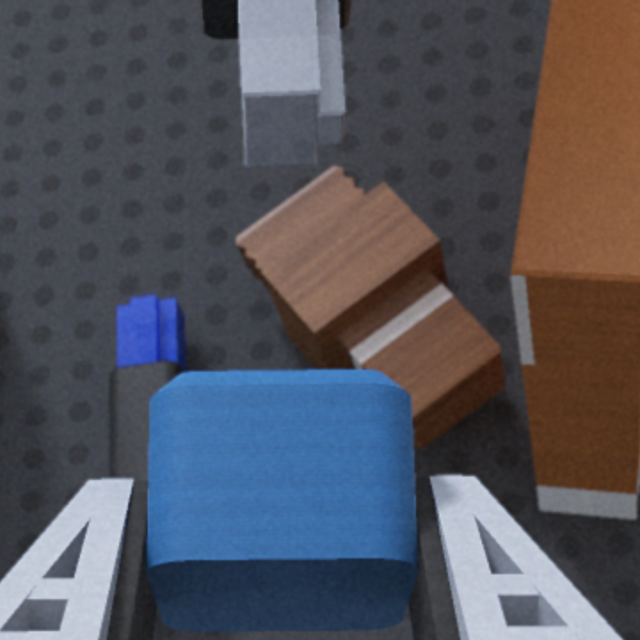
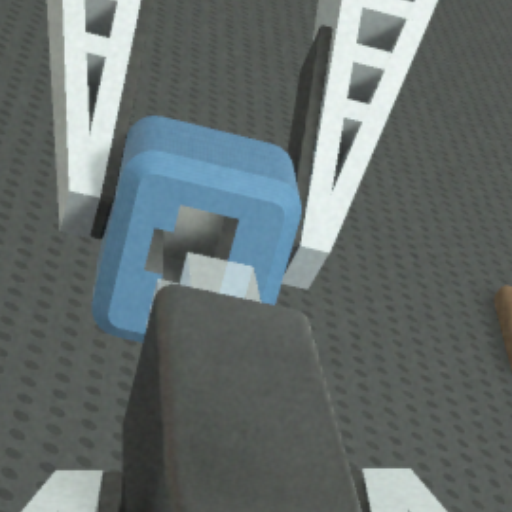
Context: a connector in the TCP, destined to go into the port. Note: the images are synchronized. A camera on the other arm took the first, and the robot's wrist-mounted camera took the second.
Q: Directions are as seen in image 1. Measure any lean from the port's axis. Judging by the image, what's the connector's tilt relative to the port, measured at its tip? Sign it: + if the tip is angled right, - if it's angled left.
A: 2°
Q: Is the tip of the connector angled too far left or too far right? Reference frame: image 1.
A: Too far right
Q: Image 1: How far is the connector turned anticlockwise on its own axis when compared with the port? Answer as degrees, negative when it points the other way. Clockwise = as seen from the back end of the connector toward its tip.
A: 0
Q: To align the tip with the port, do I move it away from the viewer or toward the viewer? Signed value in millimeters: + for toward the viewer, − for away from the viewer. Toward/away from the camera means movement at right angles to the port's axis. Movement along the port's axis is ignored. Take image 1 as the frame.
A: -3.9
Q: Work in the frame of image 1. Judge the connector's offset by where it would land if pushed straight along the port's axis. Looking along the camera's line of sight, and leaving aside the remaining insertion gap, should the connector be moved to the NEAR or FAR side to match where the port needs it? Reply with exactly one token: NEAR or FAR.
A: FAR
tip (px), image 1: (281, 132)
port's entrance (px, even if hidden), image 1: (280, 411)
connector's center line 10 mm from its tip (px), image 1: (276, 33)
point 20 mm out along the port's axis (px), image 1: (278, 202)
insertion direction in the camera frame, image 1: [0.01, 0.95, -0.31]
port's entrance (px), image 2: (197, 260)
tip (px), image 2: (206, 312)
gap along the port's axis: 24.6 mm
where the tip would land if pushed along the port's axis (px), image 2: (202, 227)
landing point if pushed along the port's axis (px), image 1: (284, 393)
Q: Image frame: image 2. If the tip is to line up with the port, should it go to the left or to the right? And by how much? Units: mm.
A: left, 0.8 mm
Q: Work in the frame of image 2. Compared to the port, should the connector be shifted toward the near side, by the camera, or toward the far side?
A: Toward the far side, 3.9 mm.
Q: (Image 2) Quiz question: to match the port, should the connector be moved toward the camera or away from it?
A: Away from it
